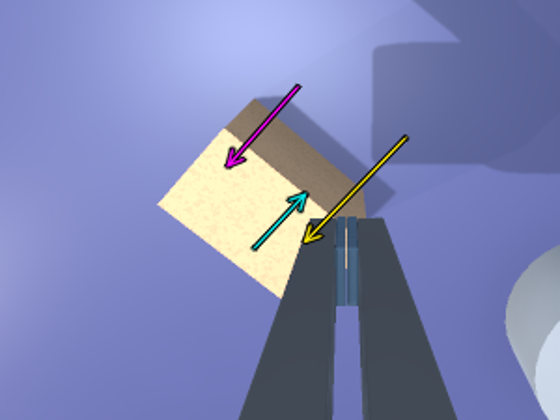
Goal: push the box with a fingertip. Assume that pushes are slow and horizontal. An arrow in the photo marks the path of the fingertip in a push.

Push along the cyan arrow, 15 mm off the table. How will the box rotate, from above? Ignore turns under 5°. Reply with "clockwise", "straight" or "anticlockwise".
anticlockwise
